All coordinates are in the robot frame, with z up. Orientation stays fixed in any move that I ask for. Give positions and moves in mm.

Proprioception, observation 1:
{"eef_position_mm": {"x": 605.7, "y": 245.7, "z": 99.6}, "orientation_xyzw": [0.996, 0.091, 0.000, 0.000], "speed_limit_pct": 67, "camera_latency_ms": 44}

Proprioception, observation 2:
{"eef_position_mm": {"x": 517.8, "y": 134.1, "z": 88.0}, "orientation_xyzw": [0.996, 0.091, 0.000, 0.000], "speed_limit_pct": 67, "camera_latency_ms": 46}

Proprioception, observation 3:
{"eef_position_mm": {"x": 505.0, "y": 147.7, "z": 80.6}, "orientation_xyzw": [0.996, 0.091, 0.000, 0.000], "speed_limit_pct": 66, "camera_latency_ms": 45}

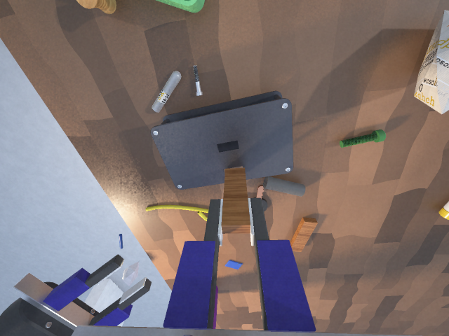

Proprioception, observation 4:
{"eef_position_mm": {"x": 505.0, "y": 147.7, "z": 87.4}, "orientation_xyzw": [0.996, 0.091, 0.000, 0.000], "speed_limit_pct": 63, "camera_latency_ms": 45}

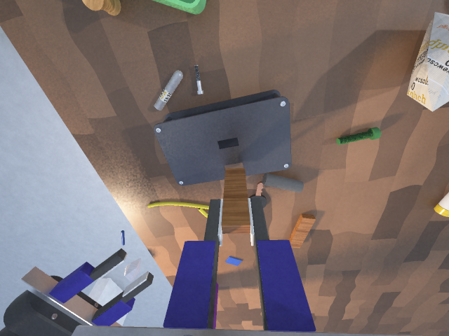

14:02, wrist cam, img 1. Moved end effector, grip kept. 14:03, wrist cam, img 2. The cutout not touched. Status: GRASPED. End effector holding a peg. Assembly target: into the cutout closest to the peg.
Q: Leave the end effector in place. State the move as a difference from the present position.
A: {"x": 0.0, "y": 0.0, "z": 0.0}

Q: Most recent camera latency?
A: 45 ms

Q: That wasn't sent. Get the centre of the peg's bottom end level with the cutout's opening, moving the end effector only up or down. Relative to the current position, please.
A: {"x": 0.0, "y": 0.0, "z": -8.0}
